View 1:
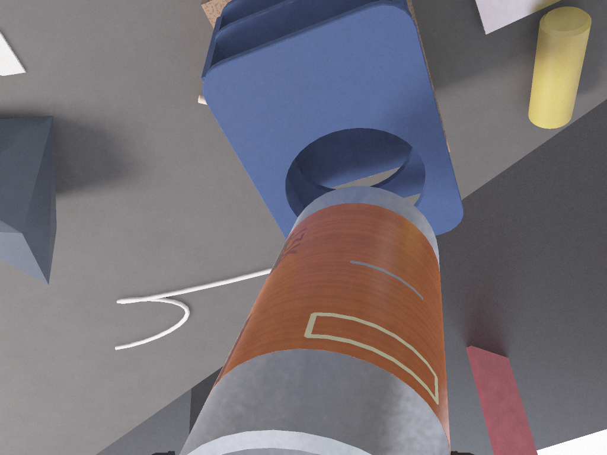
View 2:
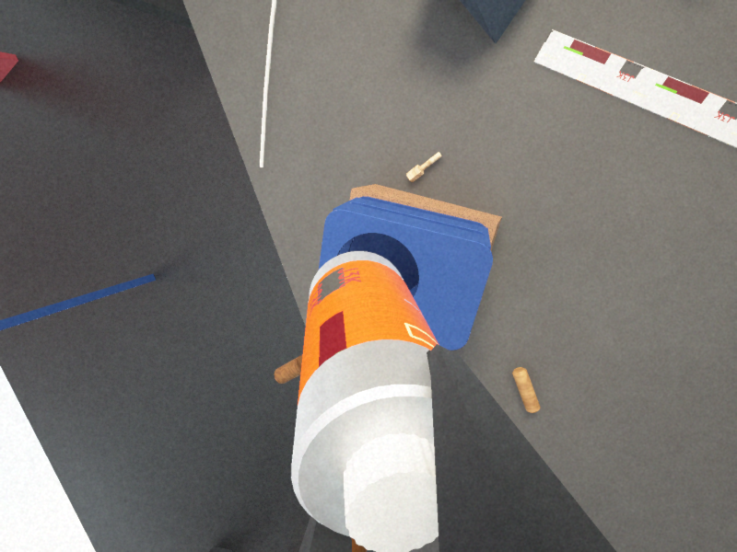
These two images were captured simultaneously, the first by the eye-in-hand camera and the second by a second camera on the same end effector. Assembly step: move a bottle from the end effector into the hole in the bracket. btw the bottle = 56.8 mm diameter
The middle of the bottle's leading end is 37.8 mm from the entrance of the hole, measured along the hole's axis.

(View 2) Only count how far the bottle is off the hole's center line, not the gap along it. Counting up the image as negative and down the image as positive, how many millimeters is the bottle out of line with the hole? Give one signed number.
-0.8 mm

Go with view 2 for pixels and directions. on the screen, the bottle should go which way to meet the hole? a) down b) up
a
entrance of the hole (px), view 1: [355, 187]
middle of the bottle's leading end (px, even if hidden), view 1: [362, 253]
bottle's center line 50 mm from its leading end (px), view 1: [346, 328]
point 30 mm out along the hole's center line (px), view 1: [360, 236]
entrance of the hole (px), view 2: [375, 275]
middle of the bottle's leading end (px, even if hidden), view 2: [357, 295]
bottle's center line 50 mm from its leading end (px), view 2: [366, 338]
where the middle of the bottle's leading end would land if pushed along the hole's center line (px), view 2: [373, 274]
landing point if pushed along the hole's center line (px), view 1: [355, 190]

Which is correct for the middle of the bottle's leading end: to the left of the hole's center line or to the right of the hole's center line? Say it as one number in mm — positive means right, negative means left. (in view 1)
-0.2

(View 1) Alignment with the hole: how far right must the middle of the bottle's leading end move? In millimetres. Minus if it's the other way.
+0.2
